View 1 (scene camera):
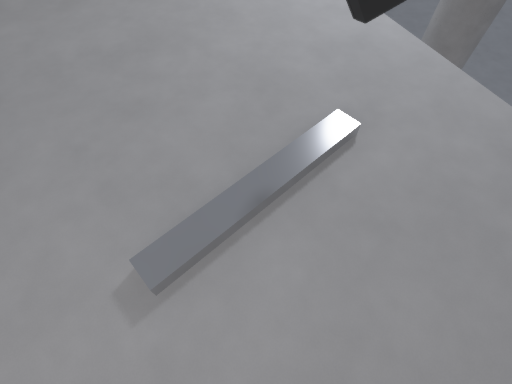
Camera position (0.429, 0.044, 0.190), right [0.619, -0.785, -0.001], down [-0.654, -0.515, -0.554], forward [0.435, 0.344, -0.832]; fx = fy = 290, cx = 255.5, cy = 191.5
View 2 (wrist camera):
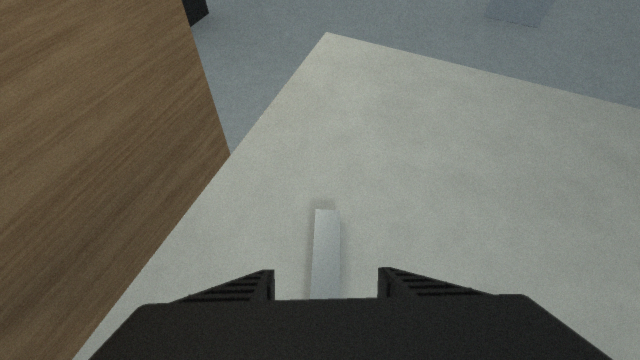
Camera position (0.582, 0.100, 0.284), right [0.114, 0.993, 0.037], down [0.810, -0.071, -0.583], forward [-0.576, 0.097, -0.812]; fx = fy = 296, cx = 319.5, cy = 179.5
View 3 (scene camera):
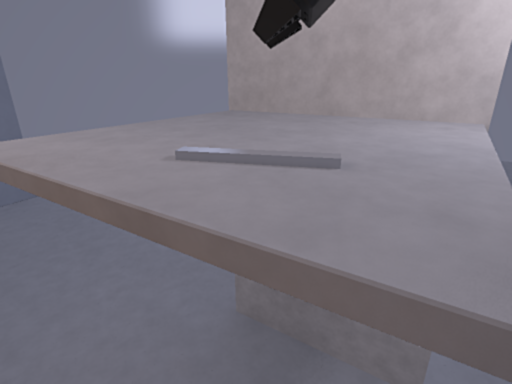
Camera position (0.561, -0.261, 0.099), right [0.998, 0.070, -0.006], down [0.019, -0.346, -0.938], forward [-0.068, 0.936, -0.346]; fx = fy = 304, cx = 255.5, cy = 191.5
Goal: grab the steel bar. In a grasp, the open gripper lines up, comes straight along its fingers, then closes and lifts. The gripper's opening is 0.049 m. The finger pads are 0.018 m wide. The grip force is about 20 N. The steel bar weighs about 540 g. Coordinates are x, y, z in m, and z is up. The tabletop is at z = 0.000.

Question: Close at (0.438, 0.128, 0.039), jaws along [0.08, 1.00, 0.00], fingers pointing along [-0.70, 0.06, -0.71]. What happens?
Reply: The fingers miss it, and close on air.

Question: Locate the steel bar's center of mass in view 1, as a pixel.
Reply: (263, 185)
